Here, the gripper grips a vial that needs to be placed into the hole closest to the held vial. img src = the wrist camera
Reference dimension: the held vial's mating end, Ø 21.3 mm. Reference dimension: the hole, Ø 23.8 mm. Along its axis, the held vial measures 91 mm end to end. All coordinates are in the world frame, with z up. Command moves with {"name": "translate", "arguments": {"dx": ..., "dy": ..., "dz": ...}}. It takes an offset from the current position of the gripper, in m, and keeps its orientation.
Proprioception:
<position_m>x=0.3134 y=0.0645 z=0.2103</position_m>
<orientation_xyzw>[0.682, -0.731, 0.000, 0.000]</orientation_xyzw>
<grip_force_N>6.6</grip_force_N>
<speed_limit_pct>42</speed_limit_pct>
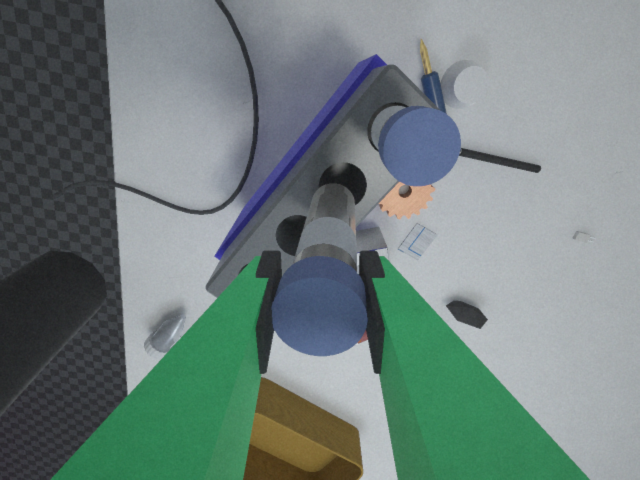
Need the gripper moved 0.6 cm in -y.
{"name": "translate", "arguments": {"dx": 0.0000, "dy": -0.0060, "dz": 0.0000}}

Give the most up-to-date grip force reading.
6.6 N
